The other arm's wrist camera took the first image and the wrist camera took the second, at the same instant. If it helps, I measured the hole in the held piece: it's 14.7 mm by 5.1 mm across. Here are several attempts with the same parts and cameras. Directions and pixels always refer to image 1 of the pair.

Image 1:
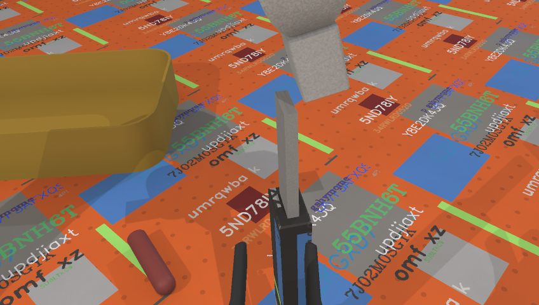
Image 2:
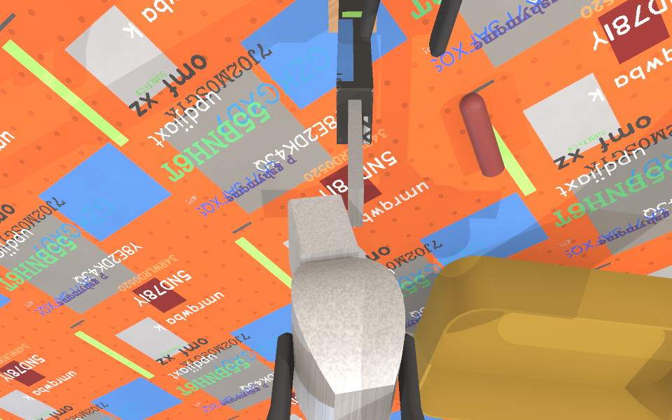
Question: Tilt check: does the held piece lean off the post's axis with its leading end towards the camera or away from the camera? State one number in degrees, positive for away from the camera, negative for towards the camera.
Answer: +3
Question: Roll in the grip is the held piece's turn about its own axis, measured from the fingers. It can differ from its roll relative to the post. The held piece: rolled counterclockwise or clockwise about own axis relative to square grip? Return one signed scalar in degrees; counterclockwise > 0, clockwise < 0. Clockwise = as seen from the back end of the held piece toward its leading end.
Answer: -3

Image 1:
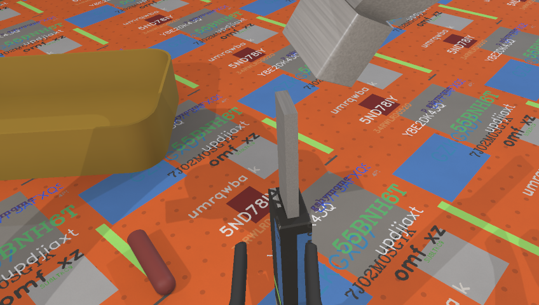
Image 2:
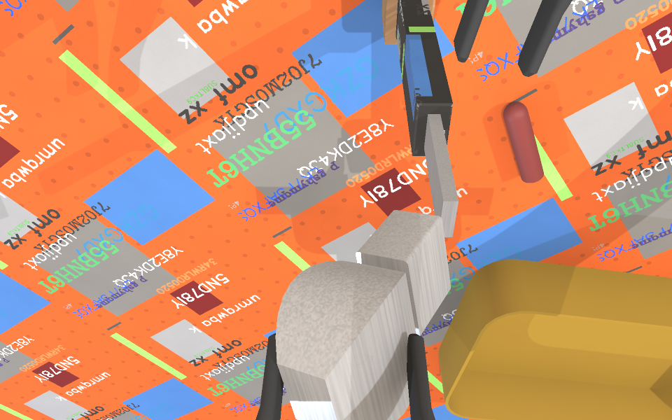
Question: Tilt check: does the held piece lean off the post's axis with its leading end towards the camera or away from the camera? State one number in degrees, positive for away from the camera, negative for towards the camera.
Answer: -4
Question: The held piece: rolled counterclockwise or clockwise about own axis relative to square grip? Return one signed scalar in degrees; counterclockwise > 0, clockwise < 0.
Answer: +13
